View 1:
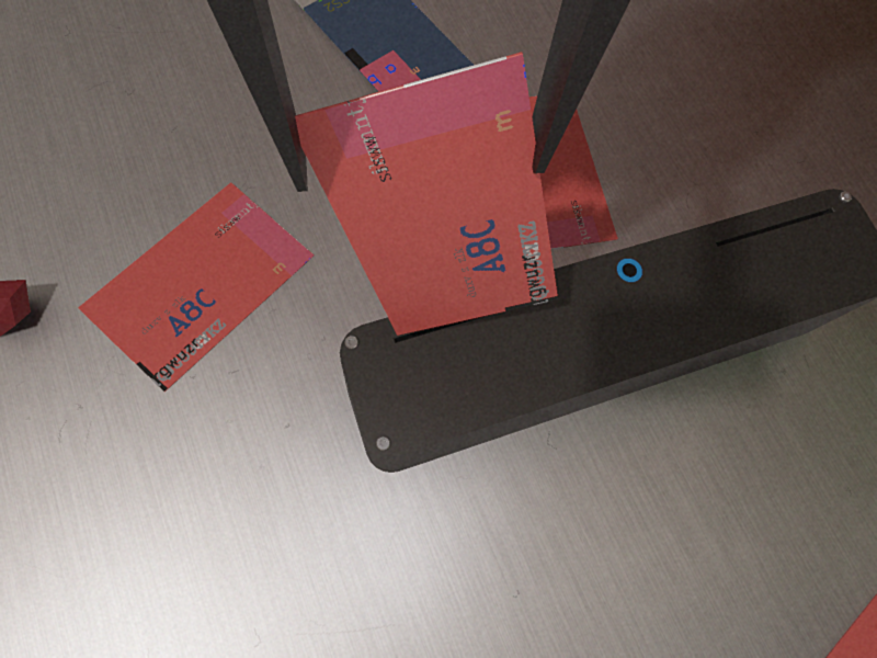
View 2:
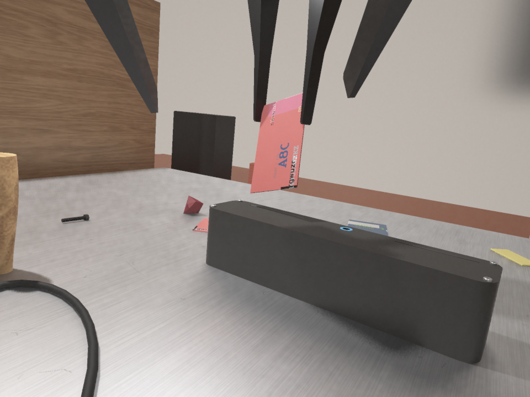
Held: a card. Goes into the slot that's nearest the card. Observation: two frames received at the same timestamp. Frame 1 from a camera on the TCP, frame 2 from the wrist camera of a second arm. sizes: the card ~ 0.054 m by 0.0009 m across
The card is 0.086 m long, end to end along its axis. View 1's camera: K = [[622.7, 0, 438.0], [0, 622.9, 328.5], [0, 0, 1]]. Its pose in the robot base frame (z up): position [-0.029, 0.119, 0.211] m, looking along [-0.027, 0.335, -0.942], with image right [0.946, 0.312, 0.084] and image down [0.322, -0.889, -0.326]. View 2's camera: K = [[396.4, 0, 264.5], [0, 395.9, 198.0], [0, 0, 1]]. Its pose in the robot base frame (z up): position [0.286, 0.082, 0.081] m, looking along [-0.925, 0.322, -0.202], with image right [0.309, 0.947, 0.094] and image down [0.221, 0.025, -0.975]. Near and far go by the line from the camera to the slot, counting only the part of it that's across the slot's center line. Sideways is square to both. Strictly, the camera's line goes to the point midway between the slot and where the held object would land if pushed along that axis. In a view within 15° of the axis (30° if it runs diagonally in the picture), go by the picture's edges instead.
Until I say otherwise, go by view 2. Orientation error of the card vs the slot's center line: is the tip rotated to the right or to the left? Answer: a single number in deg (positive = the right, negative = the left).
-2
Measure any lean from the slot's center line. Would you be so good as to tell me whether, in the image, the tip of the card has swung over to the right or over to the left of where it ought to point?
It has swung 2° over to the left.
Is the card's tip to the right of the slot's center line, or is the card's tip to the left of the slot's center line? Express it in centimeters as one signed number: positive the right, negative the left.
-0.45
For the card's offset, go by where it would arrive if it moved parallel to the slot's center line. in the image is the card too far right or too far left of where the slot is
too far left
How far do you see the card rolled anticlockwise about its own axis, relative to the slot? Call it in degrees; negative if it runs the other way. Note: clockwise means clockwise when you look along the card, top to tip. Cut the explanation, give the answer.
-12
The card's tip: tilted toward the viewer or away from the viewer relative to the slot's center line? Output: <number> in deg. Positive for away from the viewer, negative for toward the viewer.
-25
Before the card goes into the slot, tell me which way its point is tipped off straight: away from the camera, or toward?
Toward
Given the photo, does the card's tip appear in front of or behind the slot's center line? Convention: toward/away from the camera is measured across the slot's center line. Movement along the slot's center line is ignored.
In front
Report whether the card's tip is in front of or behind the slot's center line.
In front
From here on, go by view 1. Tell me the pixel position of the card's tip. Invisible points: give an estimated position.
x=476, y=316
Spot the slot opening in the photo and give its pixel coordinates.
x=467, y=318
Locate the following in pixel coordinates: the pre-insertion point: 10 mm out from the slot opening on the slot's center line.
x=471, y=308
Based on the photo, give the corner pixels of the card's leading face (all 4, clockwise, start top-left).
x=401, y=332, x=553, y=298, x=553, y=300, x=401, y=334
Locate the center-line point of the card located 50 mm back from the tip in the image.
x=440, y=205
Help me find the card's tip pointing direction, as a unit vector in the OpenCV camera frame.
[0.24, 0.58, 0.78]
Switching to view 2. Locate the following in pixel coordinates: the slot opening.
x=275, y=211
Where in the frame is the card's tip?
x=272, y=190
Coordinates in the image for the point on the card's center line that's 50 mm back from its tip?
x=279, y=136
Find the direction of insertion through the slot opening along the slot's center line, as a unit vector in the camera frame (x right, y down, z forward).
[-0.09, 0.97, 0.20]
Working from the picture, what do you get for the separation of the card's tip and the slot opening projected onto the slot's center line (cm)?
1.85 cm
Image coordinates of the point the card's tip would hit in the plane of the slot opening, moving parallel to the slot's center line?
x=270, y=211
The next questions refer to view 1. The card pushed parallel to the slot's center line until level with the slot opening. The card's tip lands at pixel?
x=468, y=334
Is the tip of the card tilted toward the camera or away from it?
toward
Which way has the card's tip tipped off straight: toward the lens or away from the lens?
Toward the lens, by 10°.
